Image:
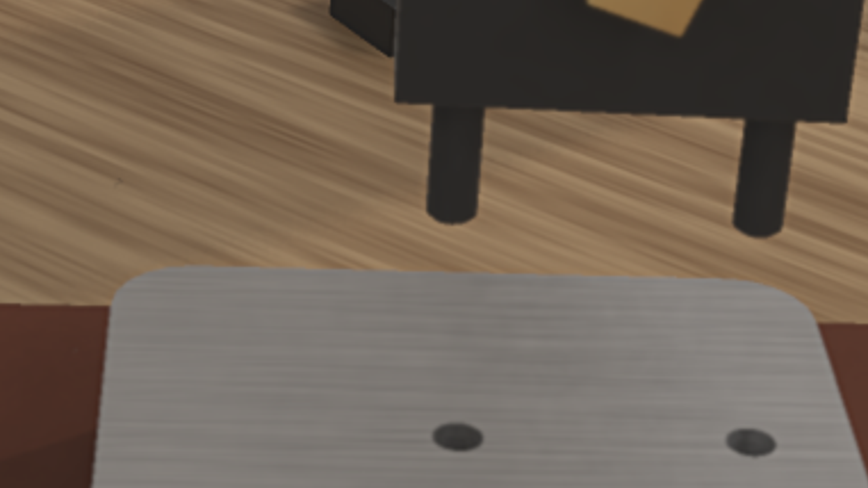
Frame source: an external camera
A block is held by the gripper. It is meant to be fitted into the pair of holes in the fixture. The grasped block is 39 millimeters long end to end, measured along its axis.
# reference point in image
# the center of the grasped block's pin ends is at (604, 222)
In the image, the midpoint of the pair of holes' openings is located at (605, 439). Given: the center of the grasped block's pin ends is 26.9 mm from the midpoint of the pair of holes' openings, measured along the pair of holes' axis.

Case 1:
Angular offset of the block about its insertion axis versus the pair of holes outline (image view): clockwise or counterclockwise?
clockwise
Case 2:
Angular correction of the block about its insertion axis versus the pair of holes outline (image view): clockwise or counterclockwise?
counterclockwise
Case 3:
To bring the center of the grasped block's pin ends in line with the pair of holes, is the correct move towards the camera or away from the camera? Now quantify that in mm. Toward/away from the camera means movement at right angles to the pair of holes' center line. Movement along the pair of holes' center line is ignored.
towards, 0.6 mm
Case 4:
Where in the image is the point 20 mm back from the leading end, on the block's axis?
(621, 52)
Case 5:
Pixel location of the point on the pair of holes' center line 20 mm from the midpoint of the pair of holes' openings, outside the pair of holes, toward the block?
(621, 283)
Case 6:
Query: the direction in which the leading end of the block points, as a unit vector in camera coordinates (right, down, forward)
[-0.07, 0.88, 0.46]
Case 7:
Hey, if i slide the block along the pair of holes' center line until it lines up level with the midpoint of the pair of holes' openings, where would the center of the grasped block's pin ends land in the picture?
(583, 434)
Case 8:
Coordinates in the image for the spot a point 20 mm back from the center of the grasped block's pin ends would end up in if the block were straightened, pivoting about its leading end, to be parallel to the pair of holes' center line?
(621, 52)
